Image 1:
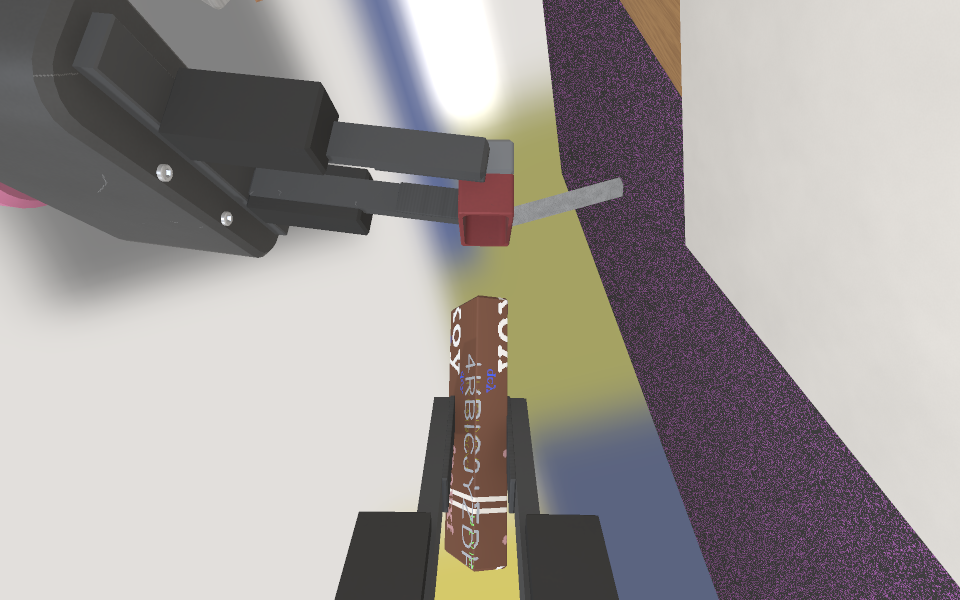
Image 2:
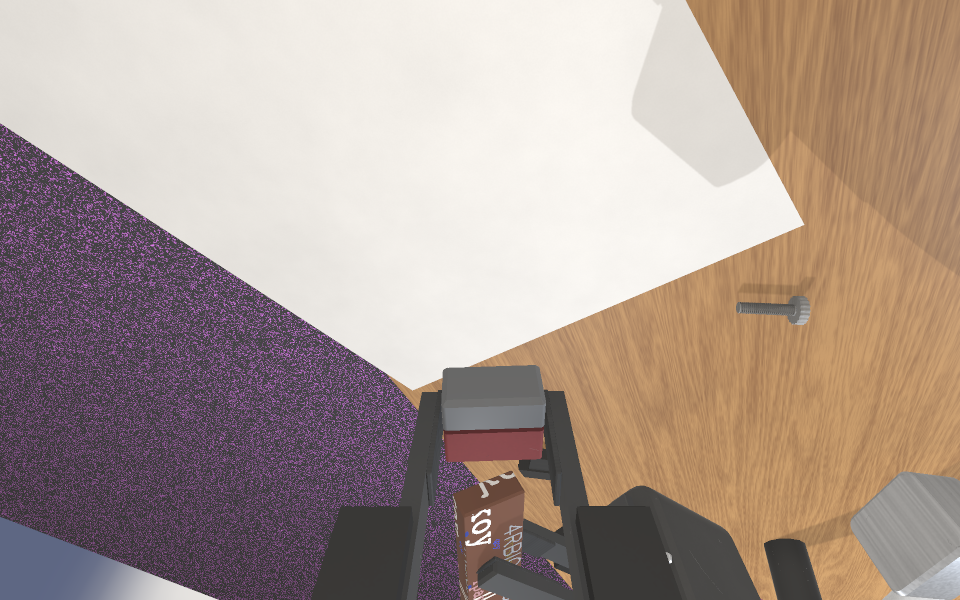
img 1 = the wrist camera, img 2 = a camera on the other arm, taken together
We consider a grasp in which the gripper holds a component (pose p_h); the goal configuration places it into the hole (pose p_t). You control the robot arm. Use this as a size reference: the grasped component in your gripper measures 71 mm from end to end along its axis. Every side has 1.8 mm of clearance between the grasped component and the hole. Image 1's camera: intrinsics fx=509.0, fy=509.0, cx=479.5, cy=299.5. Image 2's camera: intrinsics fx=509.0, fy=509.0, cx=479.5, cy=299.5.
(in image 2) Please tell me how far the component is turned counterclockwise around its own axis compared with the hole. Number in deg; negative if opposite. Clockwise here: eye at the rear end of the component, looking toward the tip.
-22.7
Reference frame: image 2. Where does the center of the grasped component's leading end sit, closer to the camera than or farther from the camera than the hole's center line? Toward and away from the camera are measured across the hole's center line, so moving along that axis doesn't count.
closer
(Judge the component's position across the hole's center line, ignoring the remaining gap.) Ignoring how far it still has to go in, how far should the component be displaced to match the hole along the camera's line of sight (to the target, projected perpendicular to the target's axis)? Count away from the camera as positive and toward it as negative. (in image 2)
+2 mm
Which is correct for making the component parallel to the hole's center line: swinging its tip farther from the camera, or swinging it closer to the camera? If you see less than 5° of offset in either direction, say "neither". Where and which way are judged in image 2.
neither
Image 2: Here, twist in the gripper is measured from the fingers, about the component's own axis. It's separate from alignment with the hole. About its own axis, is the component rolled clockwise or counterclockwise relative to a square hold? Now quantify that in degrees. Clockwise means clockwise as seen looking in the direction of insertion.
clockwise, 22.7°
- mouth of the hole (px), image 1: [485, 231]
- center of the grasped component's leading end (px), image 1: [478, 303]
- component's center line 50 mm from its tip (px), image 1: [475, 479]
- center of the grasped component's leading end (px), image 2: [488, 491]
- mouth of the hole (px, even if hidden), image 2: [492, 440]
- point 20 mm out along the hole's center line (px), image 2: [492, 481]
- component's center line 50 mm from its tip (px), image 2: [489, 573]
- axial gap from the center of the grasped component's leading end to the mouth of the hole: 23 mm
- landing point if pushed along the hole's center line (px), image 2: [488, 445]
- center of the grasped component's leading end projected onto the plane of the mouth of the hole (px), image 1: [479, 233]
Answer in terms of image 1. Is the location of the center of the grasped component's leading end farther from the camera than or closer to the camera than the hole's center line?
farther
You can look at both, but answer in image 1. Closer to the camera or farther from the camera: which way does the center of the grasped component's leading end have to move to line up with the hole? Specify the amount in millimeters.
closer, 1 mm
